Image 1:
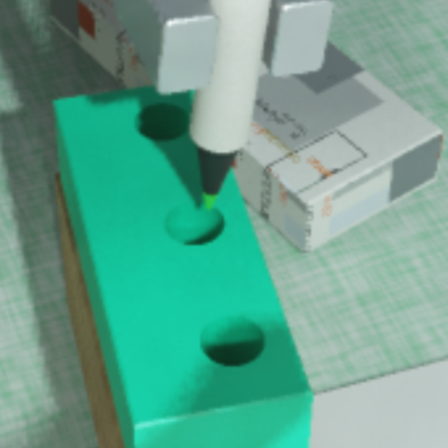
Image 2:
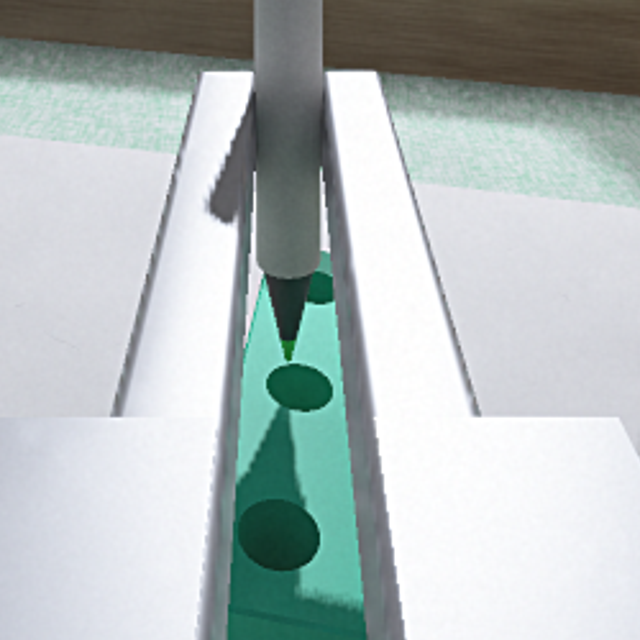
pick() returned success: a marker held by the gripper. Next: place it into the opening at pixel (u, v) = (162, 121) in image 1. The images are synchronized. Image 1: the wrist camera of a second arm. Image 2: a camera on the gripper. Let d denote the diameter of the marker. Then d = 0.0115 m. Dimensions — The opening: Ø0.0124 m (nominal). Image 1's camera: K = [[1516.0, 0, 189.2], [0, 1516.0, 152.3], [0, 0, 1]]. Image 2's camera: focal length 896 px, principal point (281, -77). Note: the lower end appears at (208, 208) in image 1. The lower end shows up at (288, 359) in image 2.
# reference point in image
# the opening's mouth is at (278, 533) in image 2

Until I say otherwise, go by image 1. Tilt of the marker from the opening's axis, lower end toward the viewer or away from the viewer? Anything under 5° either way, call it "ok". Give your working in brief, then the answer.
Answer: Lower end at (208, 208)
30 mm back along its center line: (225, 92)
If it were straight, that would be at (208, 95)
The difference has a component of 3.3 px away from the viewer
At about 3.5 px/mm, that's 3.3 / 3.5 = 0.9 mm
Its rear end leans asin(0.9 / 30) = 2° that way, so its lower end points toward the viewer
Answer: ok

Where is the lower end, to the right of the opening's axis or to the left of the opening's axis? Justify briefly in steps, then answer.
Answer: Lower end at (208, 208), opening at (162, 121)
Gap along the axis ≈ 4.5 mm
Pushed straight in, it lands at (208, 223)
Its miss has a component of 44.6 px to the right
Scale that way ≈ 4.74 px/mm
Offset = 44.6 / 4.74 = 9.4 mm
Answer: Right

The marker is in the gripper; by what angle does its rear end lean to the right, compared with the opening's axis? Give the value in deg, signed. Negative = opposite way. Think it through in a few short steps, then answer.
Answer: Lower end at (208, 208)
30 mm back along its center line: (225, 92)
If it were straight, that would be at (208, 95)
The difference has a component of 16.7 px to the right
At about 5.32 px/mm, that's 16.7 / 5.32 = 3.1 mm
Its rear end leans asin(3.1 / 30) = 6° that way, so its lower end points to the left
Answer: +6

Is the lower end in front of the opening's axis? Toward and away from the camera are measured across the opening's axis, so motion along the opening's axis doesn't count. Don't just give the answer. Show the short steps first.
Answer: Image 1: lower end at (208, 208), opening at (162, 121)
Image 2: lower end at (288, 359), opening at (278, 533)
Let g be the gap along the axis, d the offset away from image 1's camera, and s the offset to the right in image 1
s ≈ 9.4 mm
In image 1 it looks -17.6 mm out along the axis: 0.74 g + 0.67 d - 0.01 s = -17.6
In image 2 it looks 26.2 mm out along the axis: 0.7 g - 0.69 d + 0.16 s = 26.2
Solving: g = 4.6 mm, d = -31.2 mm
Answer: Yes

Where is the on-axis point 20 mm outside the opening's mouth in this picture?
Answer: (160, 51)

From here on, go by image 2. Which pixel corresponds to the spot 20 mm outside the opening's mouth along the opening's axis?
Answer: (293, 416)

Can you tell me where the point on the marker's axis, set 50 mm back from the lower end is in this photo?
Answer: (288, 101)

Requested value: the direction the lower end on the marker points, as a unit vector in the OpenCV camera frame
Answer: [0.00, 0.98, 0.19]

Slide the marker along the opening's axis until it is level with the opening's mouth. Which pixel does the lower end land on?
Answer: (285, 381)
